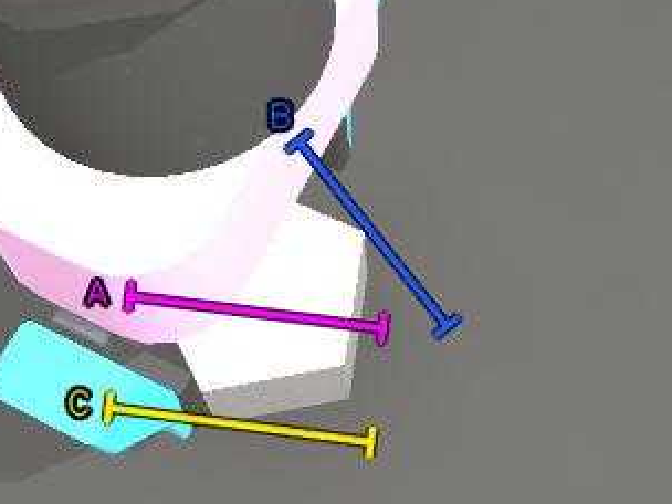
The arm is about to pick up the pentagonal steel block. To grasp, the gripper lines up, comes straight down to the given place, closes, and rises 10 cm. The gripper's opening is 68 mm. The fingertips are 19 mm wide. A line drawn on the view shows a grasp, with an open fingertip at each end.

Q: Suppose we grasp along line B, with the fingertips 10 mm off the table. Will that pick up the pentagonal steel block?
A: No.
